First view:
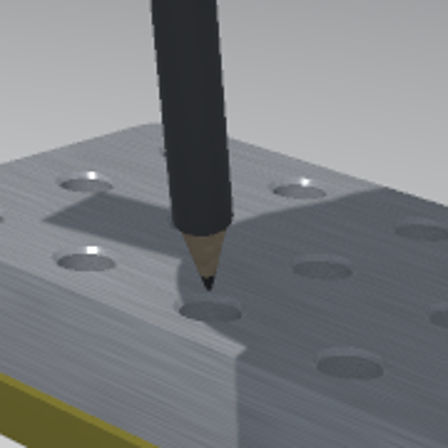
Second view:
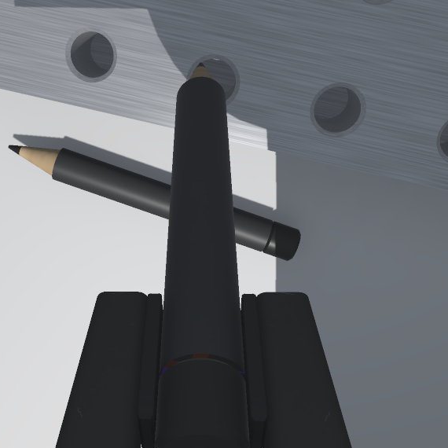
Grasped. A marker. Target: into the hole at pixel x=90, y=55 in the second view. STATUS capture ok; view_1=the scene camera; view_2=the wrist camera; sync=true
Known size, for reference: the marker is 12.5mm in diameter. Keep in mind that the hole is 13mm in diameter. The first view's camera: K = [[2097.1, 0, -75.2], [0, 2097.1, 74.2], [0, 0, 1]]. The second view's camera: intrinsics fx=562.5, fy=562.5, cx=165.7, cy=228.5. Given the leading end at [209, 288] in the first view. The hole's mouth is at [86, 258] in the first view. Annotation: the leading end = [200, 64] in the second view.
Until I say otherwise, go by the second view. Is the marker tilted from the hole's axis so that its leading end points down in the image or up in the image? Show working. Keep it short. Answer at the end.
Leading end at [200, 64]
50 mm back along its center line: [201, 168]
If it were straight, that would be at [180, 86]
The difference has a component of 84.8 px down in the image
At about 4.82 px/mm, that's 84.8 / 4.82 = 17.6 mm
Its back end leans asin(17.6 / 50) = 21° that way, so its leading end points up in the image
Final answer: Up

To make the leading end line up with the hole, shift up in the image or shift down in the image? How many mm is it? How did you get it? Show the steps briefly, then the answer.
Leading end at [200, 64], hole at [90, 55]
Gap along the axis ≈ 1.8 mm
Pushed straight in, it lands at [201, 64]
Its miss has a component of 7.6 px down in the image
Scale that way ≈ 3.63 px/mm
Offset = 7.6 / 3.63 = 2.1 mm
Final answer: Up, 2.1 mm

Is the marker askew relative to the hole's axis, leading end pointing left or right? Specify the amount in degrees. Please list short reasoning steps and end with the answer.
Leading end at [200, 64]
50 mm back along its center line: [201, 168]
If it were straight, that would be at [180, 86]
The difference has a component of 20.3 px right
At about 4.82 px/mm, that's 20.3 / 4.82 = 4.2 mm
Its back end leans asin(4.2 / 50) = 5° that way, so its leading end points left
Final answer: Left, 5°
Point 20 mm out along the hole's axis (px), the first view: [89, 172]
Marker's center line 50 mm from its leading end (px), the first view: [192, 98]
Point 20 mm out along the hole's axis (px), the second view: [70, 60]
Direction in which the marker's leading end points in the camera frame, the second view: [0.04, -0.66, 0.75]
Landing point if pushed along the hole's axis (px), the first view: [208, 296]
